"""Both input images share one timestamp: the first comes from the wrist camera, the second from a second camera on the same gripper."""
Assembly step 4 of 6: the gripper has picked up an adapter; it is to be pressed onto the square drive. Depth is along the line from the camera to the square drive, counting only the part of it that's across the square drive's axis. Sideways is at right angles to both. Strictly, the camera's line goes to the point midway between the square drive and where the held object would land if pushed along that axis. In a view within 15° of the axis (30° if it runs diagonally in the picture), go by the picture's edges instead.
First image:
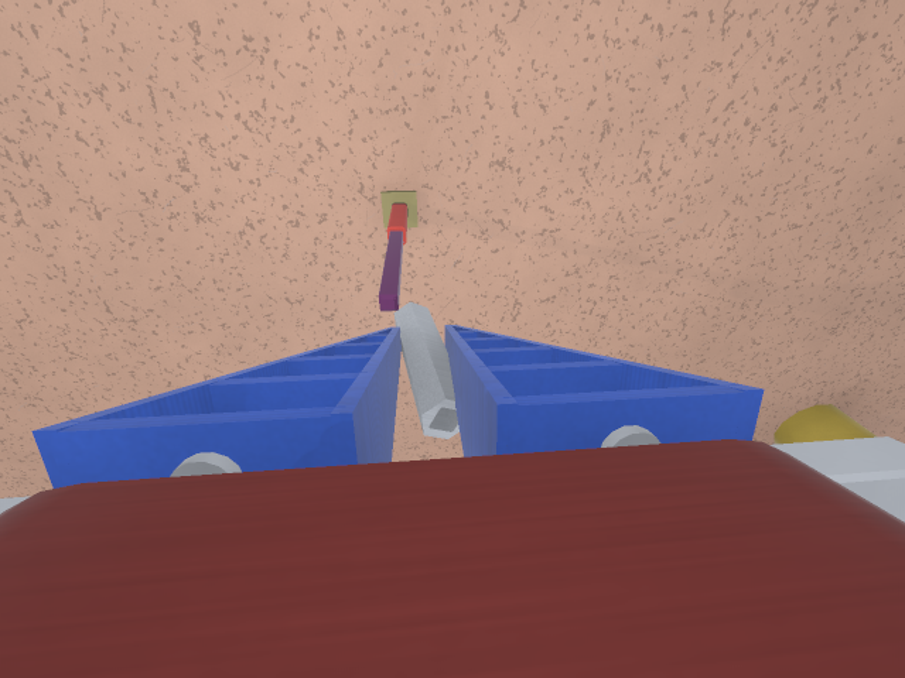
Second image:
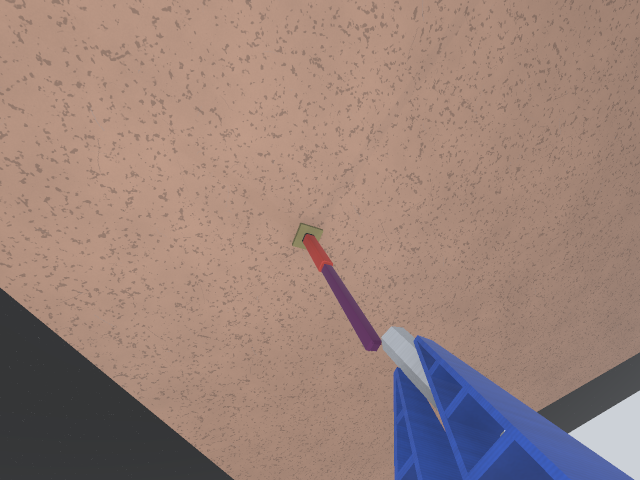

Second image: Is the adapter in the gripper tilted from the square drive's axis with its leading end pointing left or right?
left
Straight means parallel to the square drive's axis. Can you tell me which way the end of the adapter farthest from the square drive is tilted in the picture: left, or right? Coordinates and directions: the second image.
Right
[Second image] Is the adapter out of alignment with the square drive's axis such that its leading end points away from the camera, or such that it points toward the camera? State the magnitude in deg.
away, 6.1°
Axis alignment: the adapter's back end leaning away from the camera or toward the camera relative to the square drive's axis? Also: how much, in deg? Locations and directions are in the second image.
toward, 6.1°
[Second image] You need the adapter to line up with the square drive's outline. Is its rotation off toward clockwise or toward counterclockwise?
It's off toward clockwise.
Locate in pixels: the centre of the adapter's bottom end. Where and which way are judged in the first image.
(411, 318)
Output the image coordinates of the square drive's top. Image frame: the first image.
(388, 304)
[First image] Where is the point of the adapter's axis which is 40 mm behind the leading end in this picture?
(438, 396)
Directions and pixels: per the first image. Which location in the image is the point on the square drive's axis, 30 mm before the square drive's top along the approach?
(382, 358)
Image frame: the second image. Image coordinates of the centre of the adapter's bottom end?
(392, 337)
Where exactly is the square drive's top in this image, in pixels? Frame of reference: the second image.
(375, 347)
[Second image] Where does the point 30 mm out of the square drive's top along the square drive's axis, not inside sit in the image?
(415, 414)
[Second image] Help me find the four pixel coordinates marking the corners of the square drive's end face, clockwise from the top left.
(373, 342), (382, 343), (377, 352), (368, 351)
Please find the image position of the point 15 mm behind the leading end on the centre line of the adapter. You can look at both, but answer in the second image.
(415, 360)
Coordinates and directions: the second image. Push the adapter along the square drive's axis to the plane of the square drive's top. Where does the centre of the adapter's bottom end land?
(391, 336)
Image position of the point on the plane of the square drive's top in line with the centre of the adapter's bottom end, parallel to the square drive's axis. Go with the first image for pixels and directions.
(411, 316)
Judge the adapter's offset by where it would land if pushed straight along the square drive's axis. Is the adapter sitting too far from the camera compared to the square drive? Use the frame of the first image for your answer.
Yes
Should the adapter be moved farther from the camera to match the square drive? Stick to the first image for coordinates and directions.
No
